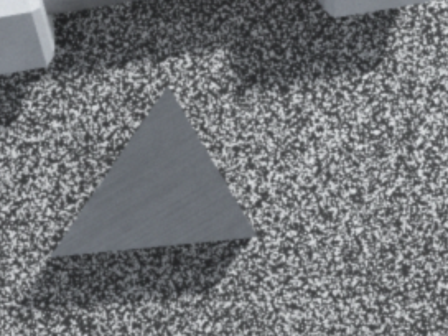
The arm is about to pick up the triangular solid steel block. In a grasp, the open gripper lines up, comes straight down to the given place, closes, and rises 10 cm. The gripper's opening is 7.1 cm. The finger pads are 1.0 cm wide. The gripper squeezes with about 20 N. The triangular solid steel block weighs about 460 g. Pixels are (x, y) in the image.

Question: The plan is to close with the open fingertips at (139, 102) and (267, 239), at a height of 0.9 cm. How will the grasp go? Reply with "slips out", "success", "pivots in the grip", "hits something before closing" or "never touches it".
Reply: success
